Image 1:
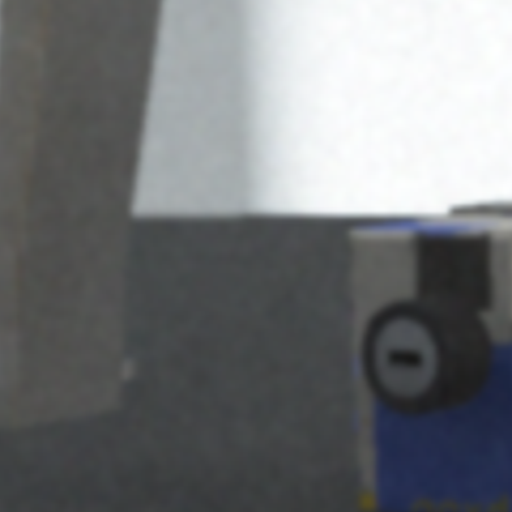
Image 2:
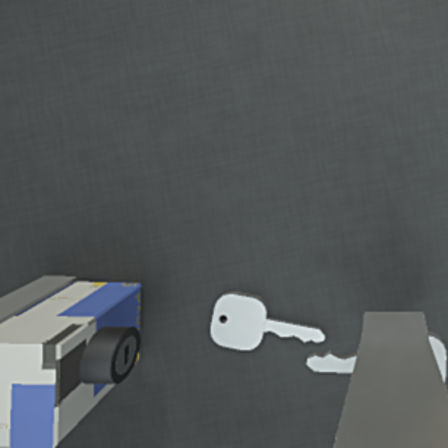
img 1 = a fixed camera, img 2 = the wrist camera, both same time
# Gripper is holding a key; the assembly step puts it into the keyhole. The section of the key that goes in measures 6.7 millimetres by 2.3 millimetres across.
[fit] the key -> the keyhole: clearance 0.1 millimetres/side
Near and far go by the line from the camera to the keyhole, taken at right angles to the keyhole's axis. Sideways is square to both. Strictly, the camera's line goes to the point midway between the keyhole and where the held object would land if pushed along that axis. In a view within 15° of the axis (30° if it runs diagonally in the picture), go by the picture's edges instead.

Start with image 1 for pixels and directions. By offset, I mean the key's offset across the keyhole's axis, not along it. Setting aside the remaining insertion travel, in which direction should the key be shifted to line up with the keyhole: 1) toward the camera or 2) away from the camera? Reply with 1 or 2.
2
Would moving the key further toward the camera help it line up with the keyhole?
No
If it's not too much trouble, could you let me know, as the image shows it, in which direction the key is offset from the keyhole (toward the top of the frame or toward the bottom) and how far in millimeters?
Toward the top of the frame, 6.0 mm
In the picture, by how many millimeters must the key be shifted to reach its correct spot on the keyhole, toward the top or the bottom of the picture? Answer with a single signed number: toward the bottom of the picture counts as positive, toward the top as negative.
+6.0 mm
